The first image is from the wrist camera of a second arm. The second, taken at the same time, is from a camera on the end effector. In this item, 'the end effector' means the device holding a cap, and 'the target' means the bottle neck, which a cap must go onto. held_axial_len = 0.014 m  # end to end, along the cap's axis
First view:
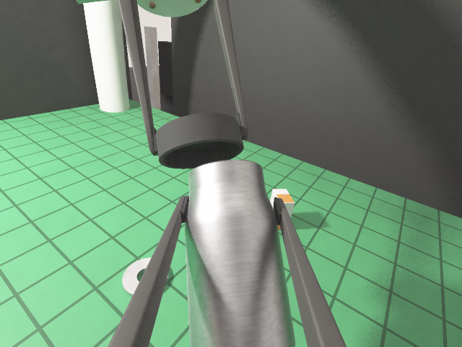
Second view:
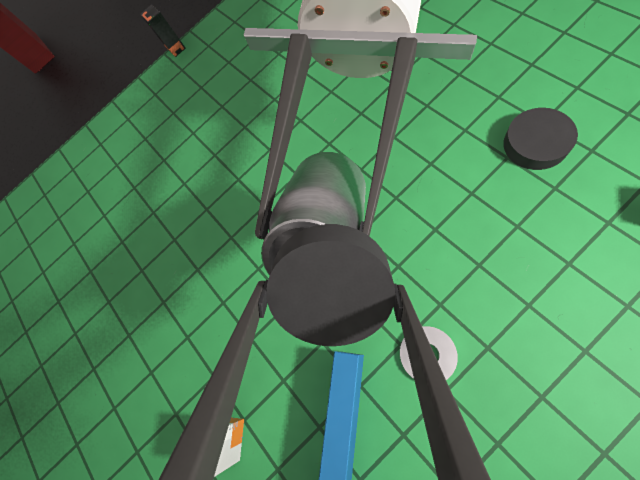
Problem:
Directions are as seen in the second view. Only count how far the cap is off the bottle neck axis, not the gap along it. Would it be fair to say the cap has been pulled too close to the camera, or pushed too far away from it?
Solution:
pulled
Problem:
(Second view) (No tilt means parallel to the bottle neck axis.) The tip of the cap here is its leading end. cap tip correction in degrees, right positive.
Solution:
5
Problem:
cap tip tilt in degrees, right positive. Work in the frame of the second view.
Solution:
-5
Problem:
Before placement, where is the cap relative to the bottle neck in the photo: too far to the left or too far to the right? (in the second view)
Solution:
It's too far to the right.
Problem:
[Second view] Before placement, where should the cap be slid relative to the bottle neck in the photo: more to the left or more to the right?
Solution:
It should be slid more to the left.
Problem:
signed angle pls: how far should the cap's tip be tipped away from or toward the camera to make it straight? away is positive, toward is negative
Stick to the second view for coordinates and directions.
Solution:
-5°
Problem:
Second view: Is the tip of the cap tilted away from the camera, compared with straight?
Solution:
Yes
